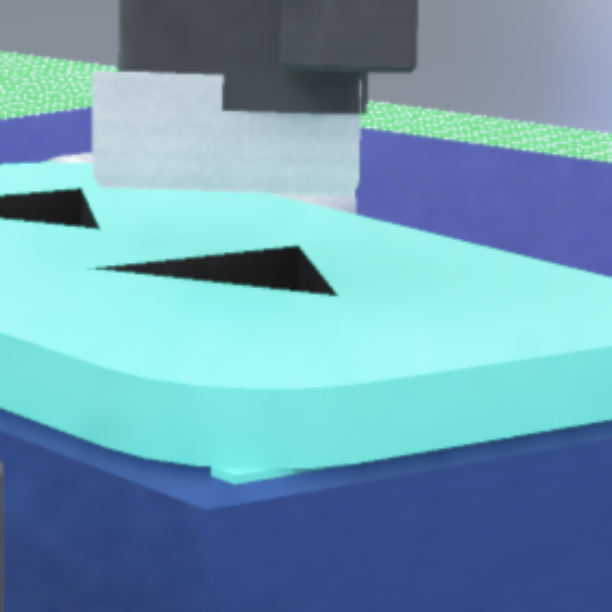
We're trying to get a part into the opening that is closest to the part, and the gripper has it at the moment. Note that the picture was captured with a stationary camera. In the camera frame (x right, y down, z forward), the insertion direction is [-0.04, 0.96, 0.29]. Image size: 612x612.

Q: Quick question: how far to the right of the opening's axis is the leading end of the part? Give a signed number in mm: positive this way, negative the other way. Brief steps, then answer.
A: Bottom at (238,188), opening at (241,269)
Gap along the axis ≈ 7.9 mm
Pushed straight in, it lands at (235,276)
Its miss has a component of 5.6 px to the left
Scale that way ≈ 11.08 px/mm
Offset = 5.6 / 11.08 = 0.5 mm
Answer: -0.5
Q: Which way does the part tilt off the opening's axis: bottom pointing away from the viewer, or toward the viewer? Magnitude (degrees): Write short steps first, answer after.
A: Bottom at (238,188)
10 mm back along its center line: (240,74)
If it were straight, that would be at (241,75)
The difference has a component of 1.6 px away from the viewer
At about 1.45 px/mm, that's 1.6 / 1.45 = 1.1 mm
Its rear end leans asin(1.1 / 10) = 6° that way, so its bottom points toward the viewer
Answer: 6 degrees toward
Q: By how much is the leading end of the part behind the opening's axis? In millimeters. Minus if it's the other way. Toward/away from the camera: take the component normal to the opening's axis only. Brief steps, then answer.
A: Bottom at (238,188), opening at (241,269)
Gap along the axis ≈ 7.9 mm
Pushed straight in, it lands at (235,276)
Its miss has a component of 7.2 px toward the viewer
Scale that way ≈ 2.13 px/mm
Offset = 7.2 / 2.13 = 3.4 mm
Answer: -3.4
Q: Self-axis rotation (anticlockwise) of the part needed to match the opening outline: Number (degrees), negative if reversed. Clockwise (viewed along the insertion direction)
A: -12
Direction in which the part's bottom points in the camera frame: [-0.03, 0.98, 0.18]
